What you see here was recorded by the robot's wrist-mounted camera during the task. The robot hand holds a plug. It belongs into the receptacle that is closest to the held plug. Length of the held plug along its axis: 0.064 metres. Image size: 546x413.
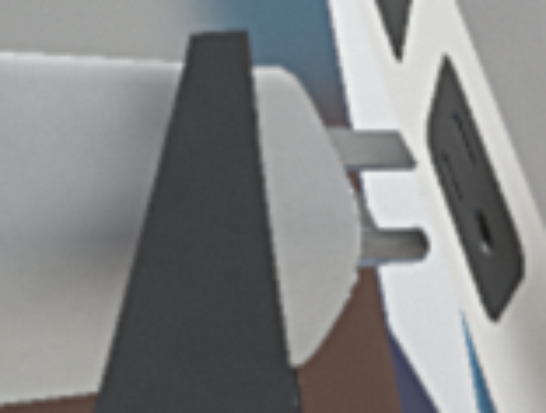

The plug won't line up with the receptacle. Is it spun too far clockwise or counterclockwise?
It's spun 15° too far counterclockwise.
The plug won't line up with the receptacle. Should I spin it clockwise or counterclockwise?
Spin it 15° clockwise.
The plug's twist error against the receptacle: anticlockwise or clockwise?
The twist error is anticlockwise.
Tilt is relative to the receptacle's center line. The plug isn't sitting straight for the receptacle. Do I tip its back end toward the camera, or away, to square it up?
Away
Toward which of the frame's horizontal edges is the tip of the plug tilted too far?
Toward the bottom edge
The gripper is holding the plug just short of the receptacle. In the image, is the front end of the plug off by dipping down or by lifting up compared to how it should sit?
down
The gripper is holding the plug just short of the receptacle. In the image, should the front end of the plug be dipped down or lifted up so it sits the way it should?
up
